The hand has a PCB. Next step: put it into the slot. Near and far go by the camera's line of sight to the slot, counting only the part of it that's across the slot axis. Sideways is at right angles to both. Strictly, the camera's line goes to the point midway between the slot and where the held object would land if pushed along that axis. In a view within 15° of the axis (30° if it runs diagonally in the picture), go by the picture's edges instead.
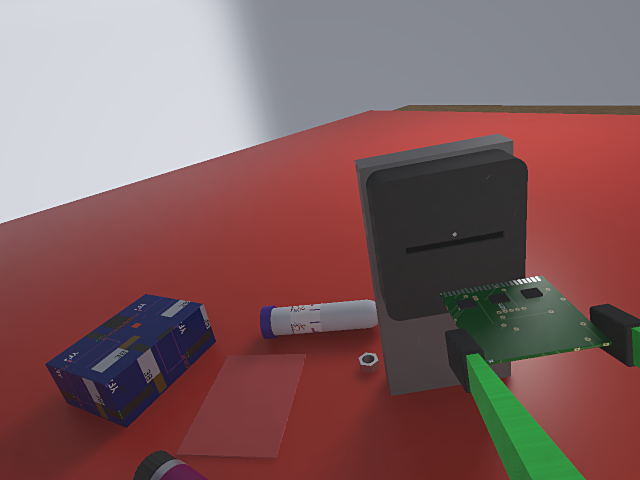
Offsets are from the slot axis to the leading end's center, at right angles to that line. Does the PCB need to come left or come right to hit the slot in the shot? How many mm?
Left, 0.8 mm

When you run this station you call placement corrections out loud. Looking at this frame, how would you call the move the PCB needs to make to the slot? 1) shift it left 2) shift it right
1

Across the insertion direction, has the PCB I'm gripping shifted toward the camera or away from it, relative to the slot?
It has shifted away from the camera.

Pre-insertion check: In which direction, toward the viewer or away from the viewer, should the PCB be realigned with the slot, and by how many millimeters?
Toward the viewer, 15.0 mm
